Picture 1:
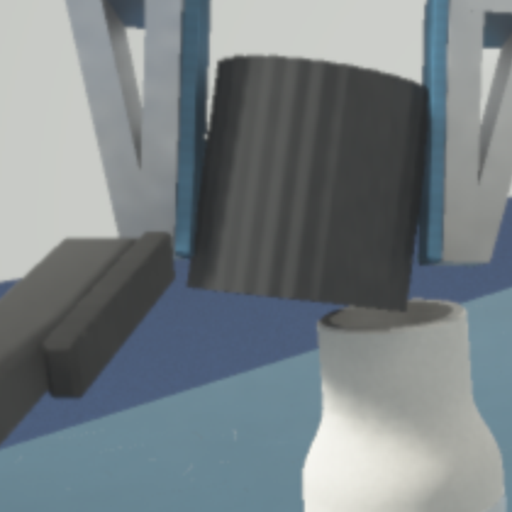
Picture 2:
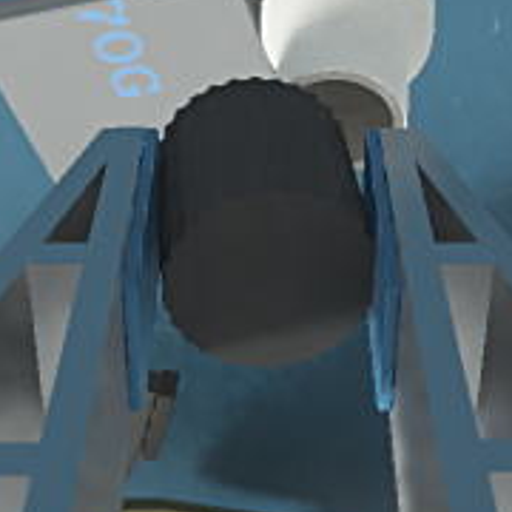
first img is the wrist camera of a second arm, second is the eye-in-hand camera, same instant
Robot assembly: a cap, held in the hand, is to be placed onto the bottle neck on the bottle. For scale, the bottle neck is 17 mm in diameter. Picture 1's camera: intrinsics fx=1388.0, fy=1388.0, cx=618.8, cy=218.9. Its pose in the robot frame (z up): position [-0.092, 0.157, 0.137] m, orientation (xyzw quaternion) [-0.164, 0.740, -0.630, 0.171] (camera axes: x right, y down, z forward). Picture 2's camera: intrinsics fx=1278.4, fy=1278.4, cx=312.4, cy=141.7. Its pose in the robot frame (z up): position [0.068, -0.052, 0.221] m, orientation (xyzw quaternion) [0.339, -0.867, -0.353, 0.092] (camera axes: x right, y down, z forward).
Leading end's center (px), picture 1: (298, 300)
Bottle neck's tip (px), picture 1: (392, 314)
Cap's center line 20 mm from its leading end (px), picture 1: (321, 120)
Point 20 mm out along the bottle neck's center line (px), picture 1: (379, 140)
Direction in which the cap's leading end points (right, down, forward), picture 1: [-0.11, 0.99, -0.09]
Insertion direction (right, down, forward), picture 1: [0.05, 0.99, 0.15]
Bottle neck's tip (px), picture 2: (337, 122)
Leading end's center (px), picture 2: (252, 161)
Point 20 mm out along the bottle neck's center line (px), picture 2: (325, 242)
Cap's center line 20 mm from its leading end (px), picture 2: (267, 257)
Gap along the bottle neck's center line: 3 mm
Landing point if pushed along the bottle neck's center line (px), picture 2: (255, 142)
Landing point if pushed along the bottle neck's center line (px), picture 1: (300, 330)
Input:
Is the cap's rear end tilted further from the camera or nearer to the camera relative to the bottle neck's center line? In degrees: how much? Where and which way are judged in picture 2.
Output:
Nearer, 12°
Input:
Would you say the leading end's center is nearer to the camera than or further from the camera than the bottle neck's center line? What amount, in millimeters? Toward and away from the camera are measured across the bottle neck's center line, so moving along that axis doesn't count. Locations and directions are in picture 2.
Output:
Further, 5 mm
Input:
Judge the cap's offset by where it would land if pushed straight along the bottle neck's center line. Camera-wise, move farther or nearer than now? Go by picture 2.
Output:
Nearer
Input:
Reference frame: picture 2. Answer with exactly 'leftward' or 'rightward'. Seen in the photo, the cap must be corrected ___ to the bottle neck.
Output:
rightward
